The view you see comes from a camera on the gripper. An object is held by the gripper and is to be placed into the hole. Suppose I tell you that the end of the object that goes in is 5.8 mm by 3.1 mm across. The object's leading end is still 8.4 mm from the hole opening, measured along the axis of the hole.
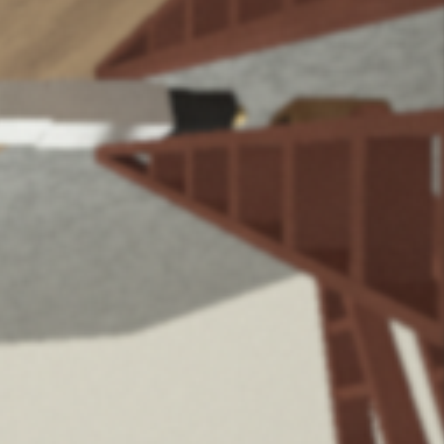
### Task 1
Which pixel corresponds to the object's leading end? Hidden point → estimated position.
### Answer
(239, 116)
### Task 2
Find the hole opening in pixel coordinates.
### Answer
(281, 128)
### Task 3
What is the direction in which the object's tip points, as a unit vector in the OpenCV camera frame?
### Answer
[0.96, -0.01, 0.27]
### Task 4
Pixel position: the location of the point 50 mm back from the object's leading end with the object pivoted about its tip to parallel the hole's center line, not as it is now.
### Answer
(28, 112)
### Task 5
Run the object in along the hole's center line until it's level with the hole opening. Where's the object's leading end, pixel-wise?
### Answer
(272, 117)
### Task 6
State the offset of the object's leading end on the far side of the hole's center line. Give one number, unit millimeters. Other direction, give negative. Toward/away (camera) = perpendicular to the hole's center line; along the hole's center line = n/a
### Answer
3.7
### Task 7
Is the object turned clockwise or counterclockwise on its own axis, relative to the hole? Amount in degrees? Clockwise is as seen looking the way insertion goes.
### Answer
Hard to tell from this view: somewhere between 46° clockwise and 8° counterclockwise. I'd look again from closer, or from another side.
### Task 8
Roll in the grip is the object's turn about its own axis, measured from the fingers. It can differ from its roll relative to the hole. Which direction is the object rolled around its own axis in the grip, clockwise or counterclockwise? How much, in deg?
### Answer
Unclear from this view: probably between 9° counterclockwise and 63° counterclockwise. A closer look or another angle would help.
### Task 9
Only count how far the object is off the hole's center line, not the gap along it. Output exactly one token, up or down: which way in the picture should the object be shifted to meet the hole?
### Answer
down
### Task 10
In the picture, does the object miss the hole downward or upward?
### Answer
It misses upward in the picture.
